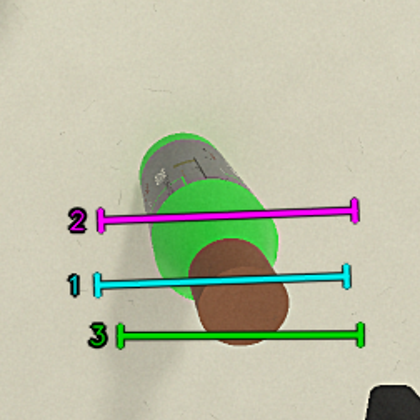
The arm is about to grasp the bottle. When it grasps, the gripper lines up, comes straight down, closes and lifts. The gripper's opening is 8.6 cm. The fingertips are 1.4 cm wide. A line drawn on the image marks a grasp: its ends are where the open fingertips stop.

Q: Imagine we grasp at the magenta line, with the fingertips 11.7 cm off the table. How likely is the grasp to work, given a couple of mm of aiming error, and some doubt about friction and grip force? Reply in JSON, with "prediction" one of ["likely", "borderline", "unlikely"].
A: {"prediction": "unlikely"}
